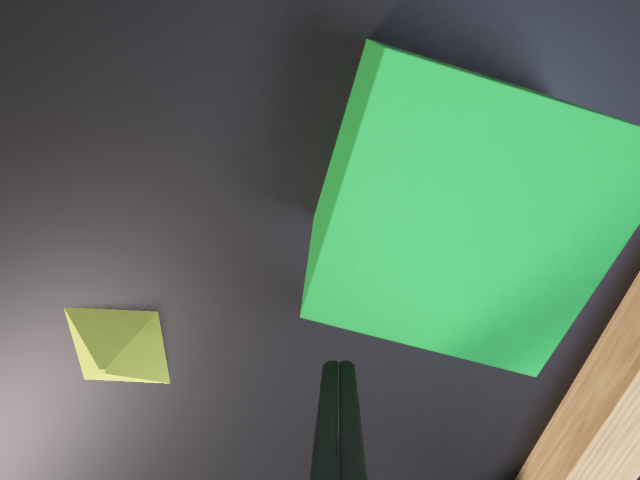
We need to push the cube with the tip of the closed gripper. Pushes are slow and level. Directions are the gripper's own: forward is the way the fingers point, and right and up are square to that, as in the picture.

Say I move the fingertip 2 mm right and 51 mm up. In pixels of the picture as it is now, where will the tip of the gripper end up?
[345, 228]

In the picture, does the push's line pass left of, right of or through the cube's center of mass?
Left of it

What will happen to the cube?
It slides, and turns clockwise by about 15° (seen from above).
